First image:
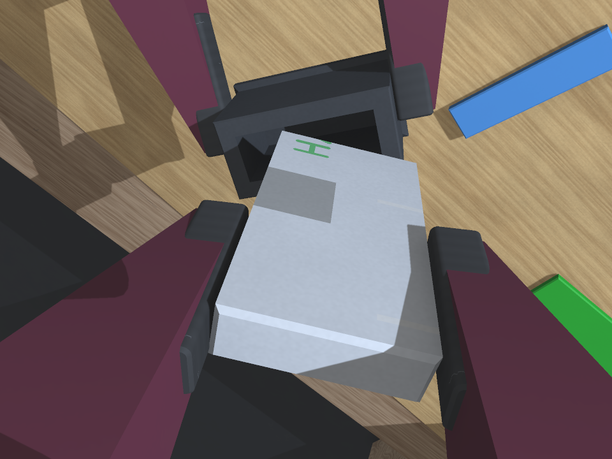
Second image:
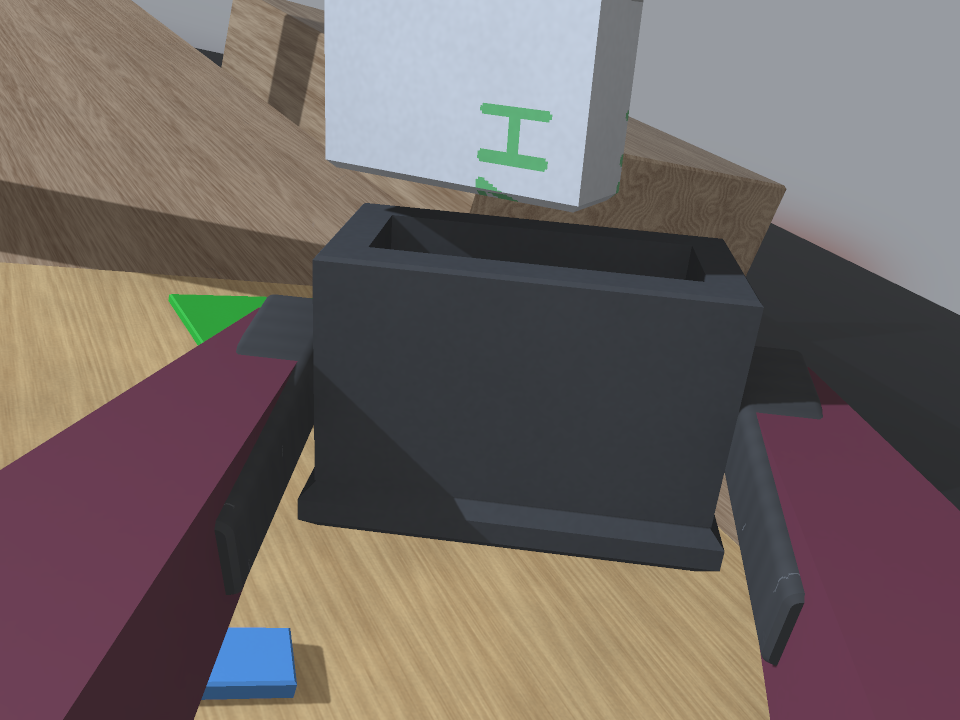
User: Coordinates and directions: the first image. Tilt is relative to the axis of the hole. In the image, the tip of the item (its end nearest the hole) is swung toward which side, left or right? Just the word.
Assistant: left

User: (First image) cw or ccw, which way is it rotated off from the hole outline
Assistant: cw

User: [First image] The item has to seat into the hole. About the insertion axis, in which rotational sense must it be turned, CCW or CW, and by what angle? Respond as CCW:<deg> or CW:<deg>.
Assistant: CCW:26

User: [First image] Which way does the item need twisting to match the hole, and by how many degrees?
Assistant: Counterclockwise, 26°

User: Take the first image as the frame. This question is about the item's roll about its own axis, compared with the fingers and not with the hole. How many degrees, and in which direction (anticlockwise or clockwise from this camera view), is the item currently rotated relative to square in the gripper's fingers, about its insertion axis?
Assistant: 8°, clockwise

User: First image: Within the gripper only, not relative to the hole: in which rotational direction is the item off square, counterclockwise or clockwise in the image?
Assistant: Clockwise

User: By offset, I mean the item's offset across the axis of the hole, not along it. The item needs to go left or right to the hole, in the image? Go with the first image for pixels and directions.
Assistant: Left

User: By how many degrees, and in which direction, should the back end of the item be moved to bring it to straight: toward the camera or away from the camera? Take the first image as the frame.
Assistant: 2°, toward the camera
